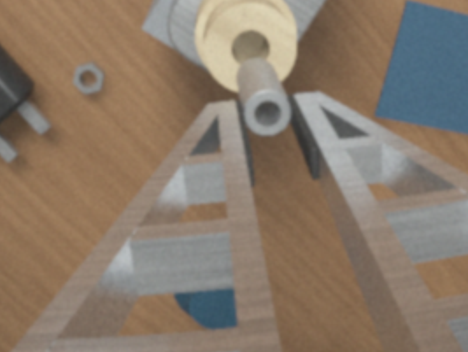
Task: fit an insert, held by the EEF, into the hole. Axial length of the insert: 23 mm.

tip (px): (256, 77)
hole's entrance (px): (250, 49)
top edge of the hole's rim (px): (250, 29)
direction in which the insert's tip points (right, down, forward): [-0.03, -0.22, 0.97]
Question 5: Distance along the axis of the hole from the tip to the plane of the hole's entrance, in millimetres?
Hard to tell from nearly end-on: roughly 8 to 24 mm. A look from the side would settle it.
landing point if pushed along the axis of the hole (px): (251, 63)
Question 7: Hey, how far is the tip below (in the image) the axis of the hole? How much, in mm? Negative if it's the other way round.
3.4
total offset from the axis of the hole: 3.4 mm
